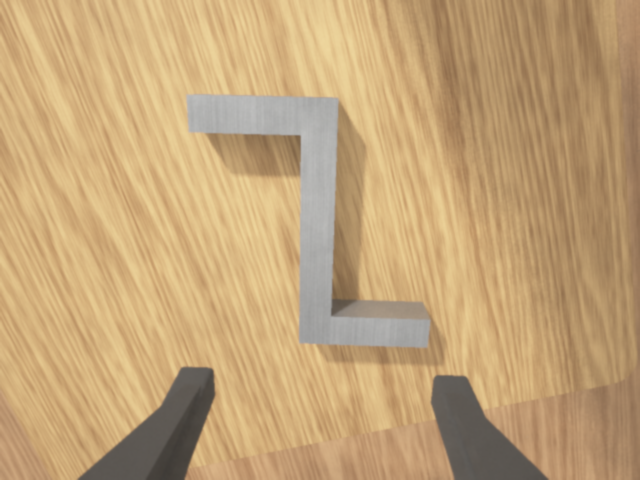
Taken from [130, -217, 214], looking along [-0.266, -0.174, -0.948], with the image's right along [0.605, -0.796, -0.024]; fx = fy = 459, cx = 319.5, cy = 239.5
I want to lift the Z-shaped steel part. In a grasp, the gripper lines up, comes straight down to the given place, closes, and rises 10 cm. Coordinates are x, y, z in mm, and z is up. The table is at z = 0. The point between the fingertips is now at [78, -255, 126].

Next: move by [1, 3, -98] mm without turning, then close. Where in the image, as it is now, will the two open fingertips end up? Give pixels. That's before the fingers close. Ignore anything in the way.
[266, 237] and [381, 240]

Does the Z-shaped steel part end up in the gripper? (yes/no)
no

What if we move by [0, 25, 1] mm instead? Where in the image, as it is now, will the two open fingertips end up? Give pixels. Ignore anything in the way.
[115, 322] and [343, 330]

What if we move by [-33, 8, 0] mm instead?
[113, 453] and [315, 460]

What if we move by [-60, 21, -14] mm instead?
[48, 453] and [221, 459]

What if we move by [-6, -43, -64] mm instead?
[341, 349] and [470, 353]

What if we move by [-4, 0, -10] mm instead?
[215, 368] and [411, 375]

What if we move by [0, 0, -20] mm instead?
[233, 336] and [415, 341]

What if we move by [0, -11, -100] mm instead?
[291, 256] and [403, 259]

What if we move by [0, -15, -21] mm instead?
[280, 365] and [458, 371]
